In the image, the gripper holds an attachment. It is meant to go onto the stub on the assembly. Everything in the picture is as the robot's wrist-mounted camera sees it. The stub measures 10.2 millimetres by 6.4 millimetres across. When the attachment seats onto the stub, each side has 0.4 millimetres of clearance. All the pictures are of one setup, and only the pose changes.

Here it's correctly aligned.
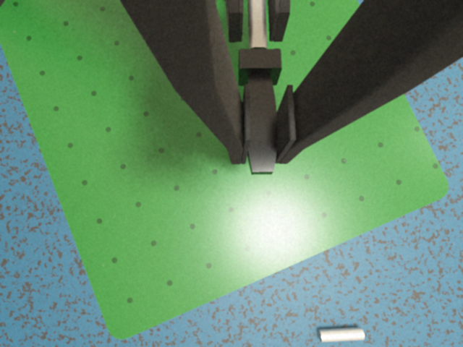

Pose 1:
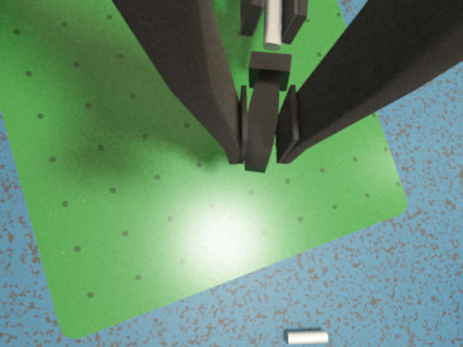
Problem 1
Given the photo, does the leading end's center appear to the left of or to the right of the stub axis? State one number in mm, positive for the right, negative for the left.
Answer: 0

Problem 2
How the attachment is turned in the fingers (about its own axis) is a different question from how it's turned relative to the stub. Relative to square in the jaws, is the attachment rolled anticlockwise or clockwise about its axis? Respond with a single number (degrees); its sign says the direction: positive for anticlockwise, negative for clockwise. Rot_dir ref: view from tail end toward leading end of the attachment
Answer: 4

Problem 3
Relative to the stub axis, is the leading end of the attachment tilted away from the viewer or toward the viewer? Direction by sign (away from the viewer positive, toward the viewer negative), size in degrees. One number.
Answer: 4
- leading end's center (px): (270, 63)
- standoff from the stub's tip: 9 mm

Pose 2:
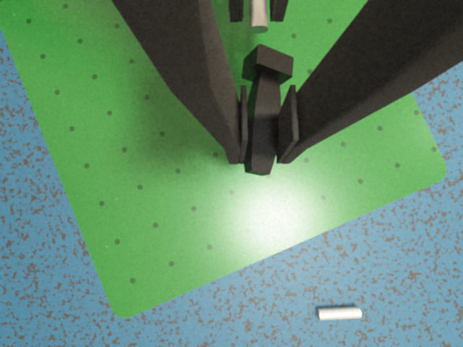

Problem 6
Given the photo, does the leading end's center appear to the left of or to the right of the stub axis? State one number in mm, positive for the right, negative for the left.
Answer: 4

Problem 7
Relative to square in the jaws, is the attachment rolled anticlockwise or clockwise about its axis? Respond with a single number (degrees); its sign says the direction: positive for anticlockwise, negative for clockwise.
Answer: -25

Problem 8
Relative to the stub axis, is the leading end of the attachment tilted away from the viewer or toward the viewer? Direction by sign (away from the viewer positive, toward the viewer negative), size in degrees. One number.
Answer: 1
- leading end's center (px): (268, 58)
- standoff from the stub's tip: 17 mm

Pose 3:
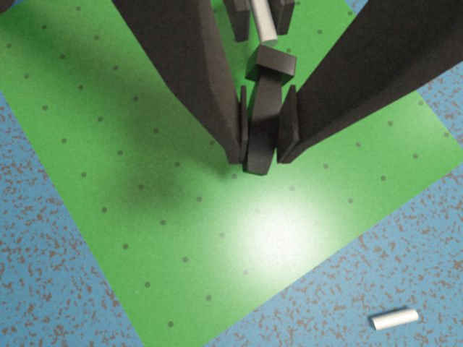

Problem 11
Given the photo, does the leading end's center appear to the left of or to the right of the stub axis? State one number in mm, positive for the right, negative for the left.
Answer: -1

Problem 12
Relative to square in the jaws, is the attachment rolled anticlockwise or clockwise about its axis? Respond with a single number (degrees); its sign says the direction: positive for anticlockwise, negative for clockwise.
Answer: -18

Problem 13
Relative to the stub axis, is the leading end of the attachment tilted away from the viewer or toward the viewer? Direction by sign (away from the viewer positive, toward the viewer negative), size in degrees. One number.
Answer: 0
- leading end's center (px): (271, 58)
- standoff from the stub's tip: 12 mm

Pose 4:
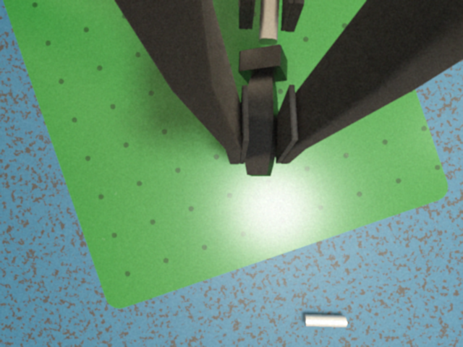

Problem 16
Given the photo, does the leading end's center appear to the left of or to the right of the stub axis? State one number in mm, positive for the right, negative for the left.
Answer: -2

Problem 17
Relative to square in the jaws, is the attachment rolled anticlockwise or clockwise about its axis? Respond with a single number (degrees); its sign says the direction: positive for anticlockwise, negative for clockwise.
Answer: 23

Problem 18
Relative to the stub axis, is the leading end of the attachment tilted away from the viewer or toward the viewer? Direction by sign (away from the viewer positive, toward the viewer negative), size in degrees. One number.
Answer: 0
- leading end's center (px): (264, 56)
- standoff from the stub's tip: 8 mm

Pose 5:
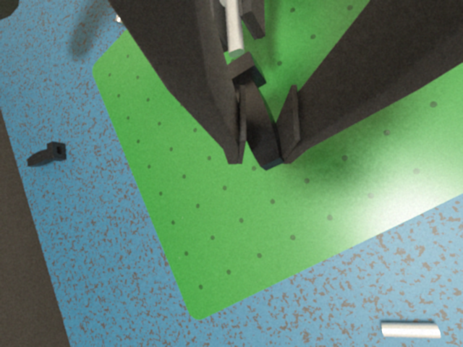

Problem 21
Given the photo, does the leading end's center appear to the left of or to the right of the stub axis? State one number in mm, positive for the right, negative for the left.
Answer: 1

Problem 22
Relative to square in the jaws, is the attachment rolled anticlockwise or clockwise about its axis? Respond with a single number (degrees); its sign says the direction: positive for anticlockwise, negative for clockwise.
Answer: 30

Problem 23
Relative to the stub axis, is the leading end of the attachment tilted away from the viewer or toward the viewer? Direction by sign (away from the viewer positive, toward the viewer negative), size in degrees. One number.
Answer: 10
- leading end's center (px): (239, 70)
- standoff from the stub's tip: 16 mm

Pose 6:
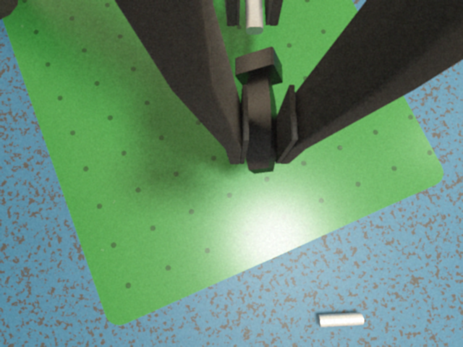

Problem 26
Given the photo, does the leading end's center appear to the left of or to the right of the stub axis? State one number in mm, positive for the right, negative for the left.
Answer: 2

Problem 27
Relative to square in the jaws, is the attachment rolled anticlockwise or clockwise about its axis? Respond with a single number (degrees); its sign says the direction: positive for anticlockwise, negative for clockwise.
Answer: 26

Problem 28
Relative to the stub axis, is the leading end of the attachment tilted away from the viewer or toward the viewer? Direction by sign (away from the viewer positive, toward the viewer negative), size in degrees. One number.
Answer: 2
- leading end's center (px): (258, 61)
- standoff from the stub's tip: 21 mm

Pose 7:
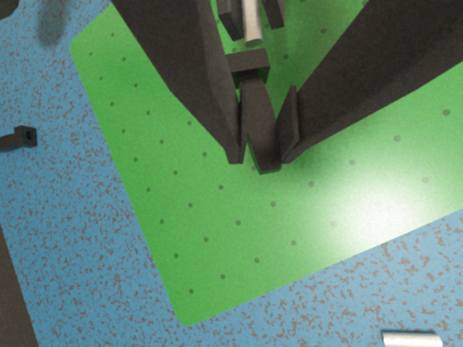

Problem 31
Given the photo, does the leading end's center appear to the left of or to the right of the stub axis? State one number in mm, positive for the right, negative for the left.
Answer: -6

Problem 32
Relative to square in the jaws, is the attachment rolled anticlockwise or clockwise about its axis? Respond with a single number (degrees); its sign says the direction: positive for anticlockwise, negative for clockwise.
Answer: -1

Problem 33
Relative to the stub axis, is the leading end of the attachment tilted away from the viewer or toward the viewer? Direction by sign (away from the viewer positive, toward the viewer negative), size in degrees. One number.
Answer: 1
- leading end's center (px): (244, 61)
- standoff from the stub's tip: 9 mm
